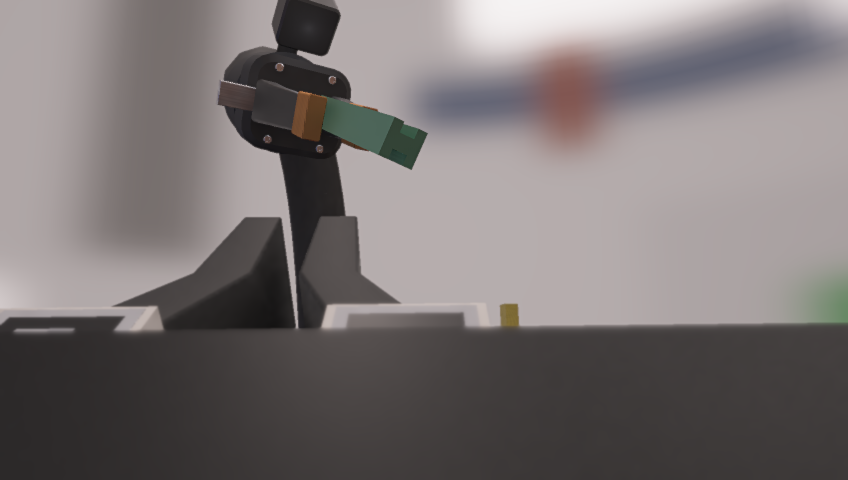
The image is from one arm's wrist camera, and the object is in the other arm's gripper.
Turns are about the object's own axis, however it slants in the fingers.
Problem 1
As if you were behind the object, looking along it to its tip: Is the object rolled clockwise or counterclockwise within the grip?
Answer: counterclockwise
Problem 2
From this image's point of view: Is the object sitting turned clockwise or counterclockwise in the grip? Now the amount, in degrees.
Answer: 13° clockwise
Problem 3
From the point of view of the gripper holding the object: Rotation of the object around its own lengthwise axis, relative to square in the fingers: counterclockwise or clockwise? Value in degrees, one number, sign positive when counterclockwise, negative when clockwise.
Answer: +13
